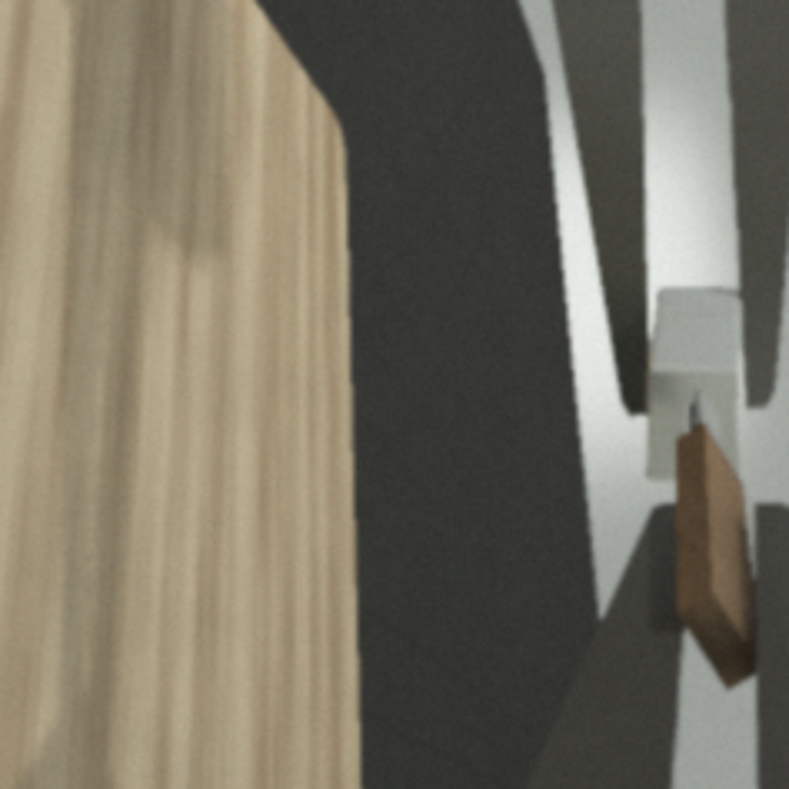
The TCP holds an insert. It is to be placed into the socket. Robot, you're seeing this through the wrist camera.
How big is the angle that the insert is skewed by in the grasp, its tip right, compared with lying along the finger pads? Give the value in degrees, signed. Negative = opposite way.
-3
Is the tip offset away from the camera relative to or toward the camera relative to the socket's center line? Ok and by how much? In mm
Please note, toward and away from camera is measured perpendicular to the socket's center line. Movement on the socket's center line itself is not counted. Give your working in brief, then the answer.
Tip at [706, 406], socket at [693, 426]
Gap along the axis ≈ 3.8 mm
Pushed straight in, it lands at [707, 390]
Its miss has a component of 35.8 px toward the camera
Scale that way ≈ 7.15 px/mm
Offset = 35.8 / 7.15 = 5.0 mm
Answer: toward, 5.0 mm
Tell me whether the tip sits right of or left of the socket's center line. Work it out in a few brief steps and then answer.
Tip at [706, 406], socket at [693, 426]
Gap along the axis ≈ 3.8 mm
Pushed straight in, it lands at [707, 390]
Its miss has a component of 12.2 px right
Scale that way ≈ 7.88 px/mm
Offset = 12.2 / 7.88 = 1.5 mm
Answer: right
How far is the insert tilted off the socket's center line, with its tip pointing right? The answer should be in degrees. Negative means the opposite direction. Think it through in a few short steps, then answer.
Tip at [706, 406]
30 mm back along its center line: [714, 536]
If it were straight, that would be at [703, 557]
The difference has a component of 9.9 px right
At about 9.75 px/mm, that's 9.9 / 9.75 = 1.0 mm
Its back end leans asin(1.0 / 30) = 2° that way, so its tip points left
Answer: -2
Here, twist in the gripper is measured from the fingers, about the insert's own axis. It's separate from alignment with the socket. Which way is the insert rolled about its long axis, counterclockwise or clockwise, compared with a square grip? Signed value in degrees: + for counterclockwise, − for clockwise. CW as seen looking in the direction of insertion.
+31
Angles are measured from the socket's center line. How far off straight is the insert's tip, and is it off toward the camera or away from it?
4°, away from the camera
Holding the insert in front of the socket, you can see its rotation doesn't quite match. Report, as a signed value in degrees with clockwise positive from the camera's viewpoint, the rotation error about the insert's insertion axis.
-31 degrees
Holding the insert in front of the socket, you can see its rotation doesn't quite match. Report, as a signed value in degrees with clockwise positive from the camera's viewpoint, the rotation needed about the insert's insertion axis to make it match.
+31 degrees
